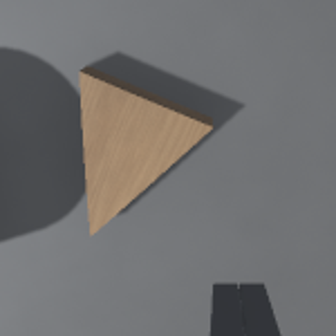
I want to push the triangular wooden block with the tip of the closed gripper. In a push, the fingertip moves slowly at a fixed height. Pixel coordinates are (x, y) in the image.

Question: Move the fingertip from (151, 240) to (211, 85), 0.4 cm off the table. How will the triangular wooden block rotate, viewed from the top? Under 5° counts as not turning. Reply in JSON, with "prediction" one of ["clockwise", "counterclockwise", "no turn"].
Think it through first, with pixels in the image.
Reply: In the image, it goes mostly up.
The center of mass is at (128, 142).
The push's line passes right of the center of mass.
Pushing up, right of the center of mass, turns it counterclockwise.
Answer: {"prediction": "counterclockwise"}
